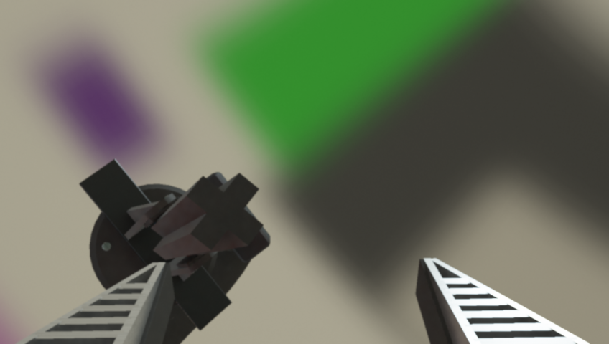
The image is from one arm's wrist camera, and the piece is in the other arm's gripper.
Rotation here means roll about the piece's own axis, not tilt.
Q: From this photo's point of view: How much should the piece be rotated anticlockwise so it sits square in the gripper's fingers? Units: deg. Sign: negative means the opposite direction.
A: -12.5

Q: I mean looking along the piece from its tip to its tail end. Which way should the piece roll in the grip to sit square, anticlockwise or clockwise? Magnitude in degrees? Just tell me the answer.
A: clockwise, 12.5°
